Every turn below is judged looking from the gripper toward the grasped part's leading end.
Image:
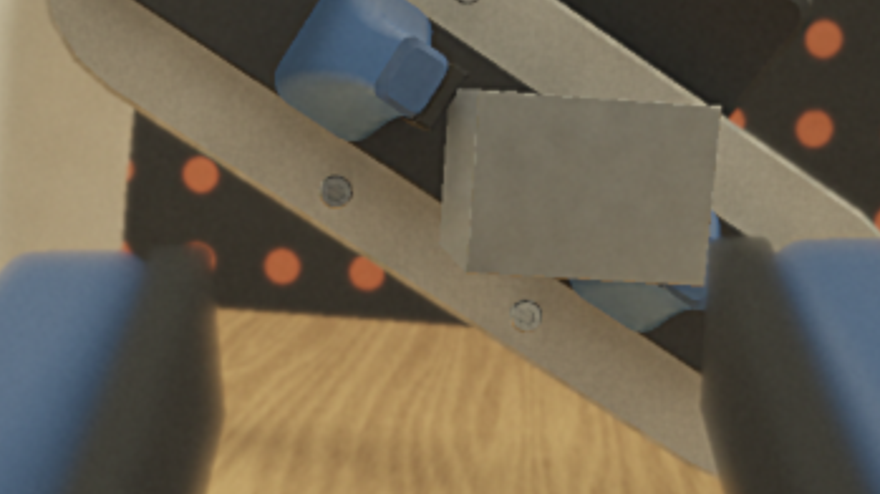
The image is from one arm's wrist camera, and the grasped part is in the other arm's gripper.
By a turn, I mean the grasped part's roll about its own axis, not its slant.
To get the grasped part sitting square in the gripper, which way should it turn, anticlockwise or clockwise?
anticlockwise
